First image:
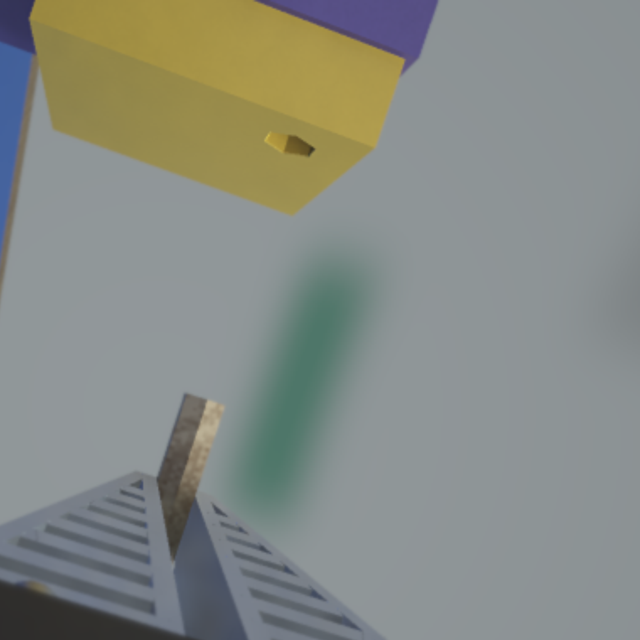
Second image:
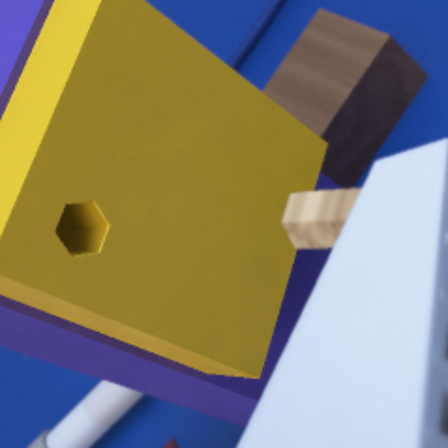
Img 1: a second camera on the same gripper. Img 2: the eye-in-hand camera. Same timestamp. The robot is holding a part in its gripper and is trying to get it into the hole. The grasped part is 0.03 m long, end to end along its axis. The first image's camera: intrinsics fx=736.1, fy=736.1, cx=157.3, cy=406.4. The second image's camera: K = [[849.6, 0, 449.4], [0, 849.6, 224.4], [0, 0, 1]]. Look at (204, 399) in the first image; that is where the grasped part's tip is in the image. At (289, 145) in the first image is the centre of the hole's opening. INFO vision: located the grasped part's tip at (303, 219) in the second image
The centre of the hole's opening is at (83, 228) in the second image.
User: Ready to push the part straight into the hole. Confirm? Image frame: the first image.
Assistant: Yes. It's lined up and straight, so push it straight in.
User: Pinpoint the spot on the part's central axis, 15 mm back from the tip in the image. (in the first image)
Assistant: (176, 484)
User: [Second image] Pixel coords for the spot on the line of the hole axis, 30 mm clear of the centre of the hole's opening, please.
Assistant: (223, 223)
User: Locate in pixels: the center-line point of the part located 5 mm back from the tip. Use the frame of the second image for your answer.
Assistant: (335, 218)
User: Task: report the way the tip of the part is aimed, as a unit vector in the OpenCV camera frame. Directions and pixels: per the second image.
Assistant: [-0.83, 0.02, 0.55]
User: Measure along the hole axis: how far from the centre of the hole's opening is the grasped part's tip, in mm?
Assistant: 44.0 mm
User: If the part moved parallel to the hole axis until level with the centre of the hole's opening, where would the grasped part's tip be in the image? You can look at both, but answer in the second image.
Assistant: (83, 227)
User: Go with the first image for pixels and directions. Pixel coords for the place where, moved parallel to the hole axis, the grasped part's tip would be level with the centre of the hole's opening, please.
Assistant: (289, 145)
